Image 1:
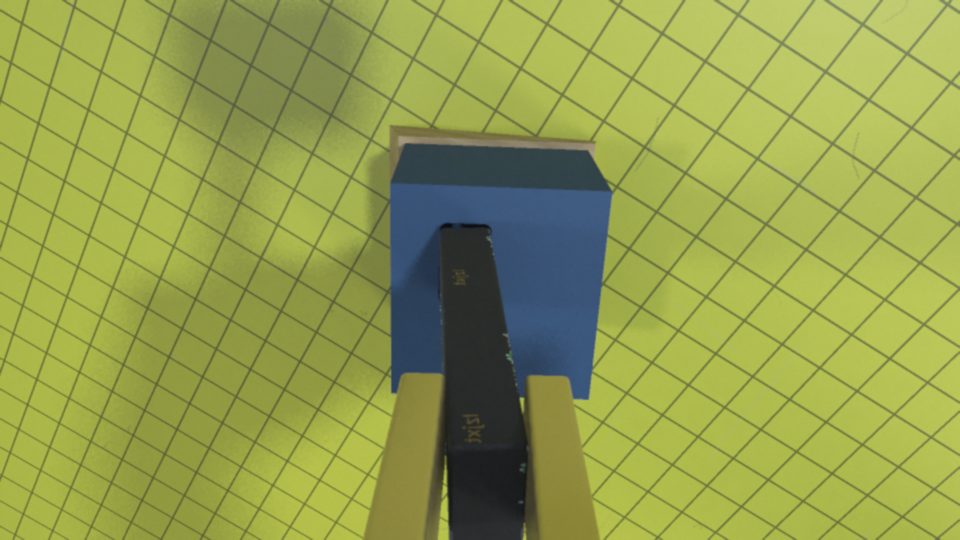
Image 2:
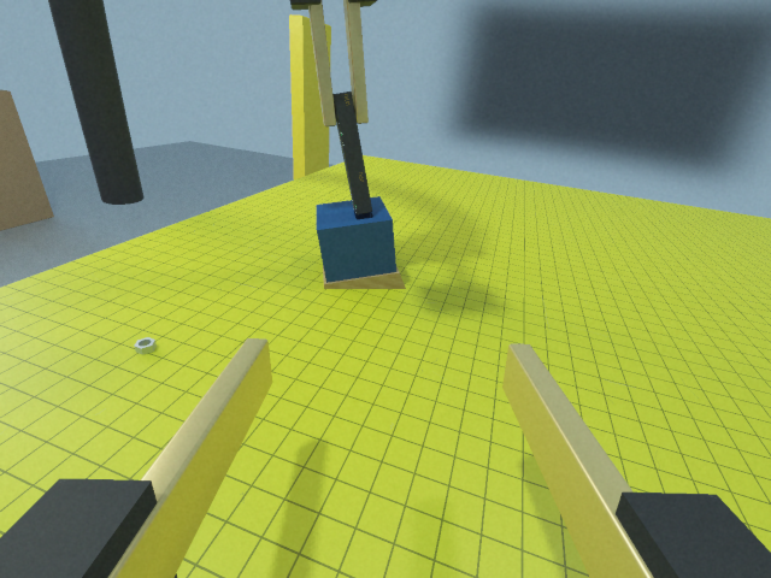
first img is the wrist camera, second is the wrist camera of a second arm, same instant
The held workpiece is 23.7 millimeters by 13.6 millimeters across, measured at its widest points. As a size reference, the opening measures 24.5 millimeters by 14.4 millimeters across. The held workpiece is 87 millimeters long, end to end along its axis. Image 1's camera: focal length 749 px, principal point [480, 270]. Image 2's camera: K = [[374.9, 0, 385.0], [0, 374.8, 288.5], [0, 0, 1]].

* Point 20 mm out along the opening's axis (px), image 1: [463, 294]

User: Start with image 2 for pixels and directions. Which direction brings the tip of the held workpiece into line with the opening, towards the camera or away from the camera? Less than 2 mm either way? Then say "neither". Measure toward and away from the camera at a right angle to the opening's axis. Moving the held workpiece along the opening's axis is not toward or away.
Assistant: neither
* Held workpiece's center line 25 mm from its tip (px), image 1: [469, 312]
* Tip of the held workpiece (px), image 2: [362, 210]
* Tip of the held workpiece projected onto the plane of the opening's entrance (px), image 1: [464, 261]
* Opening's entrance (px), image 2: [363, 213]
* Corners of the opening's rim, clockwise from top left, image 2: [353, 210], [369, 208], [373, 217], [356, 220]
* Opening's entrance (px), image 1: [464, 264]
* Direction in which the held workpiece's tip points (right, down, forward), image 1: [-0.06, -0.47, 0.88]
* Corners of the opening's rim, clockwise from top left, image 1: [439, 222], [492, 224], [488, 304], [437, 303]
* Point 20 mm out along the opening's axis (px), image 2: [360, 190]
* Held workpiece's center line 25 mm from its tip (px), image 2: [357, 179]
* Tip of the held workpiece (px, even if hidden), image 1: [464, 265]
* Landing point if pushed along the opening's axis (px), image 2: [363, 214]
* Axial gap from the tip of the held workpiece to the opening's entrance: 3.3 mm

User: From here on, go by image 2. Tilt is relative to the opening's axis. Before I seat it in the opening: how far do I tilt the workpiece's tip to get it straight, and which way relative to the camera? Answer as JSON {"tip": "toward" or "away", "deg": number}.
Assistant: {"tip": "away", "deg": 5}

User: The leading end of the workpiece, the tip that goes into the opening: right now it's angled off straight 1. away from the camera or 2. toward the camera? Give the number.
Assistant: 2
